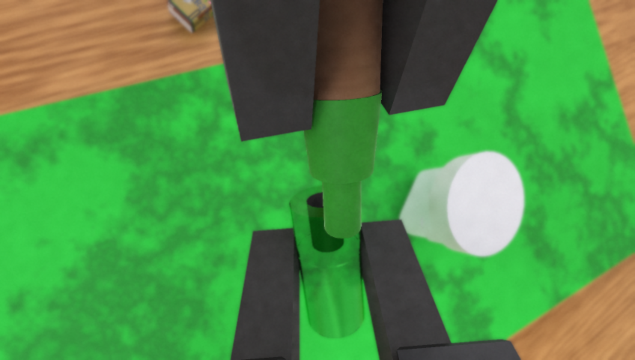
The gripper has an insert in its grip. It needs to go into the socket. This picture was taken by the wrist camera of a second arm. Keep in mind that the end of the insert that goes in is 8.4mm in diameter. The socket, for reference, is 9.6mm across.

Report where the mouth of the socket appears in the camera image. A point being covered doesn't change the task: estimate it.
(323, 199)
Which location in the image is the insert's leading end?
(342, 228)
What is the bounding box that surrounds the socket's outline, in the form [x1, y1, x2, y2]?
[306, 191, 340, 207]
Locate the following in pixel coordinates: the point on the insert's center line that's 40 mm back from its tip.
(338, 36)
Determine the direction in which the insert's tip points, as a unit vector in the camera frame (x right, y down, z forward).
[0.06, 0.90, 0.42]
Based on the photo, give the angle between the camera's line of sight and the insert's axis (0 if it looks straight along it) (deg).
56 deg
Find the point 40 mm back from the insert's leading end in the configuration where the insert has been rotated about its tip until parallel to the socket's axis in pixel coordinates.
(326, 37)
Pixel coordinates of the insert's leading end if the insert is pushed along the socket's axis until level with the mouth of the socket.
(342, 229)
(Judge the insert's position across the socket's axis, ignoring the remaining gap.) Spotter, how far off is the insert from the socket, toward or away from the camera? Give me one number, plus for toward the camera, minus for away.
+16 mm
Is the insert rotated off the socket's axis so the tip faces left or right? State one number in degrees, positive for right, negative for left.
-3
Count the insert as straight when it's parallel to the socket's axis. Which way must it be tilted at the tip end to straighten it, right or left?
right
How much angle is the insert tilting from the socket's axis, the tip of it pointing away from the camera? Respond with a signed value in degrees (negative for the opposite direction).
2
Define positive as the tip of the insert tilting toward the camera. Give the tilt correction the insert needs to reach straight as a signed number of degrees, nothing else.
2
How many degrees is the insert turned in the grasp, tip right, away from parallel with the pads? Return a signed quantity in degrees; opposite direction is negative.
-2
